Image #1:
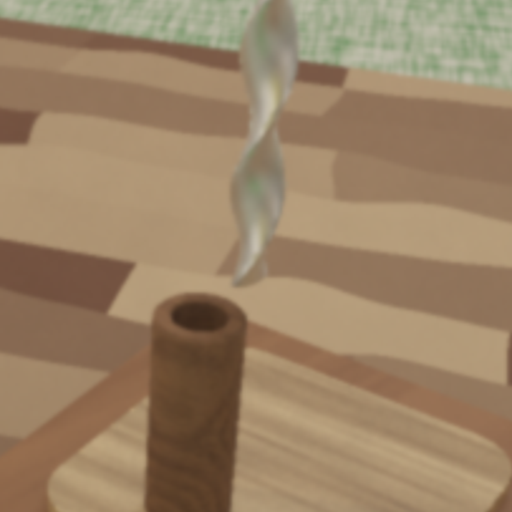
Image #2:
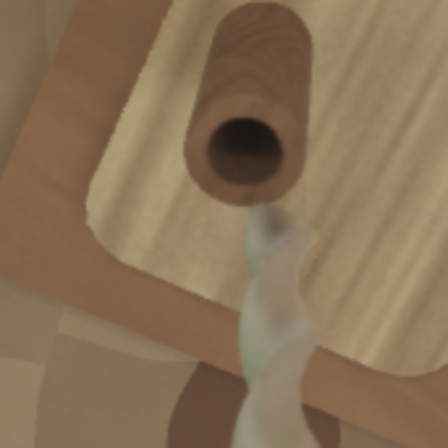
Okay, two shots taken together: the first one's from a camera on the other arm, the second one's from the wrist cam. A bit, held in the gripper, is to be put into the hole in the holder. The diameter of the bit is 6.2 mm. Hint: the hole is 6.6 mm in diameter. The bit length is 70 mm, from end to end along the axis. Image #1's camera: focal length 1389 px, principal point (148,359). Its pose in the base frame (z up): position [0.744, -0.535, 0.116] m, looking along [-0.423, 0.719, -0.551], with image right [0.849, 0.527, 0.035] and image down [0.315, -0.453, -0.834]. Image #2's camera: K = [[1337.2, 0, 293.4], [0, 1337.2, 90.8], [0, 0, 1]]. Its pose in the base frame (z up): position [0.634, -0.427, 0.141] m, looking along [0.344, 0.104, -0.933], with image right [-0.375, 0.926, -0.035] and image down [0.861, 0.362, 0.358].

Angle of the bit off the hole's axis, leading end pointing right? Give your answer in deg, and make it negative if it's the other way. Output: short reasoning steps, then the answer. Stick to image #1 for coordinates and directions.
Leading end at (249,278)
20 mm back along its center line: (264,110)
If it were straight, that would be at (263,113)
The difference has a component of 0.4 px right
At about 9.5 px/mm, that's 0.4 / 9.5 = 0.0 mm
Its rear end leans asin(0.0 / 20) = 0° that way
Final answer: 0
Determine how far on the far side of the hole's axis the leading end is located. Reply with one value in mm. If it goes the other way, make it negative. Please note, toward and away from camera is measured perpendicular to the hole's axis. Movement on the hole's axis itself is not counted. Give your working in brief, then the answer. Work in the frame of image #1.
Image #1: leading end at (249,278), hole at (200,315)
Image #2: leading end at (281,223), hole at (244,153)
Let g be the gap along the axis, d the offset away from image #1's camera, and s the offset to the right in image #1
s ≈ 5.3 mm
In image #1 it looks 4.5 mm out along the axis: 0.85 g + 0.52 d - 0.01 s = 4.5
In image #2 it looks 4.2 mm across the axis (right is positive): 0.97 d + 0.25 s = 4.2
Solving: g = 3.5 mm, d = 3.0 mm
Final answer: 3.0
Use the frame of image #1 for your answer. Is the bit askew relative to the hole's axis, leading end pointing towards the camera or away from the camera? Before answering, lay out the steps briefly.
If it were straight, the bit would be seen about 60° from end-on
It's seen about 62° from end-on
Its rear end leans 62 - 60 = 2° away from the camera, so its leading end points towards the camera
Final answer: towards
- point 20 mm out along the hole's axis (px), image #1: (210,153)
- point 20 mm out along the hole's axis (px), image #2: (225,262)
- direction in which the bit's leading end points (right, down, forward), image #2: [-0.01, -0.36, 0.93]
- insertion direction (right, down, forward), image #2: [0.04, -0.36, 0.93]
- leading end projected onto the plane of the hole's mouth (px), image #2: (283,205)
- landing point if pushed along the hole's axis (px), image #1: (247,305)
